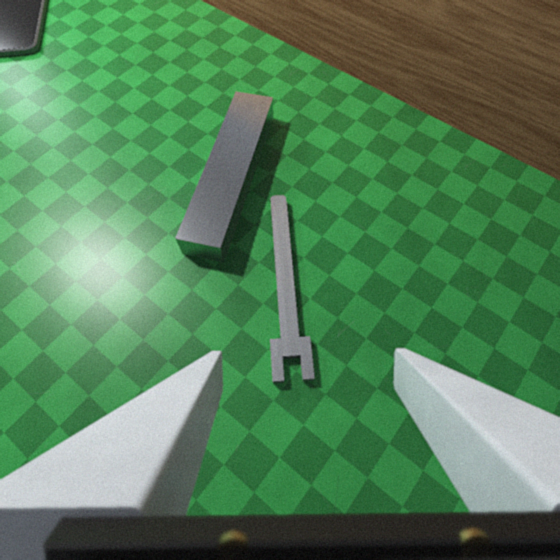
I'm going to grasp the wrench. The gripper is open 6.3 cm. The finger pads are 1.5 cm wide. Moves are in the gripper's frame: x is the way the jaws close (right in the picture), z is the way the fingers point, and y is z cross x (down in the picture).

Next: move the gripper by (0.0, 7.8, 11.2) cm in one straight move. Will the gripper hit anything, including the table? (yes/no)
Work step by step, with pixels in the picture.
Path of the gripper's tip: (308, 368) to (296, 417)
Height above the table: 14.8 cm to 1.2 cm
Nothing is in the way.
Answer: no

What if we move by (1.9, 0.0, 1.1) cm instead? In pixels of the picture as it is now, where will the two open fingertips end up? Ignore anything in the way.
(274, 359) and (434, 357)

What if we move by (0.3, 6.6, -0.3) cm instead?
(234, 537) and (397, 535)
